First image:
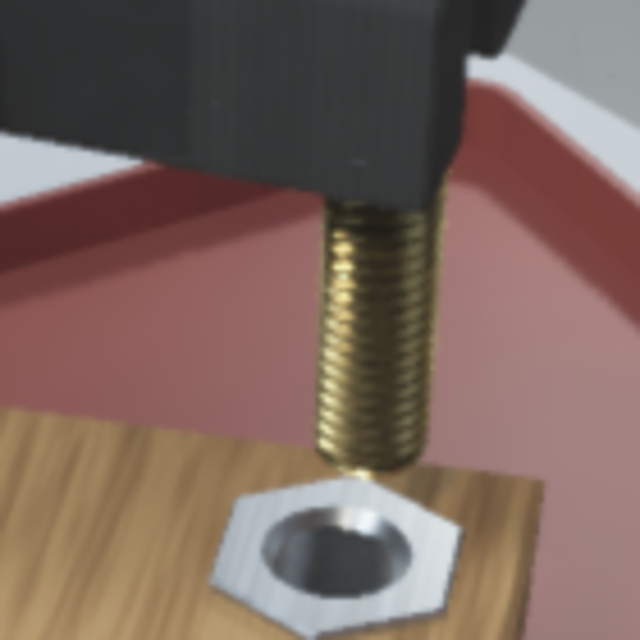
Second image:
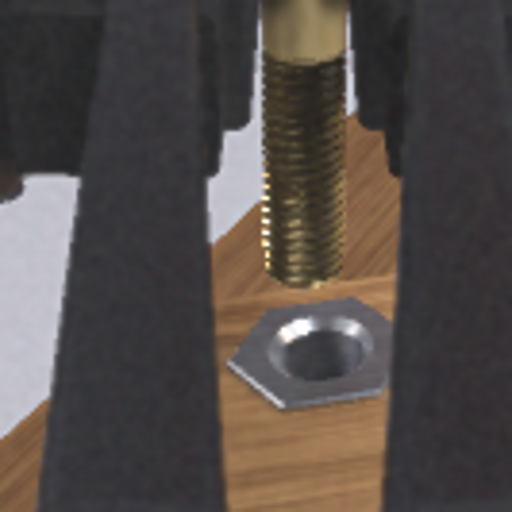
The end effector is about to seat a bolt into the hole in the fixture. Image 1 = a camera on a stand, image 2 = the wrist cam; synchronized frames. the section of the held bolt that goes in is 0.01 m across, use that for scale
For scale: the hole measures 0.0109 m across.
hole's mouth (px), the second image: [320, 347]
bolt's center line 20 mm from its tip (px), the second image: [304, 128]
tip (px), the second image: [304, 268]
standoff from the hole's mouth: 11 mm
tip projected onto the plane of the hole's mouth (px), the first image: [361, 549]
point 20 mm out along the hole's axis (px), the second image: [305, 217]
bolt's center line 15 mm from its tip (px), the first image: [378, 302]
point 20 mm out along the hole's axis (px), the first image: [352, 358]
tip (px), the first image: [370, 444]
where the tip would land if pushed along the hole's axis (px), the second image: [312, 339]
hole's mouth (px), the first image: [337, 552]

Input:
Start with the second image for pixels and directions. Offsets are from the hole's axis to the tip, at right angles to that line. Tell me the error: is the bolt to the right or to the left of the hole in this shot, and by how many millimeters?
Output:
To the left, 1 millimeter

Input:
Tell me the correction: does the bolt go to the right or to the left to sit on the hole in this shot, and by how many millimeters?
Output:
To the right, 1 millimeter

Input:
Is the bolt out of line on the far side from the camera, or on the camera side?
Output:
On the far side from the camera, 2 mm.

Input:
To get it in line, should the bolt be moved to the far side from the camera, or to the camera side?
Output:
To the camera side, 2 mm.

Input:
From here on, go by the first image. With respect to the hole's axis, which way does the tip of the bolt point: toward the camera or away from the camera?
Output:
away

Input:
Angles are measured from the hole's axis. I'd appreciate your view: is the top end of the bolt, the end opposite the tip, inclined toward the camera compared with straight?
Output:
Yes
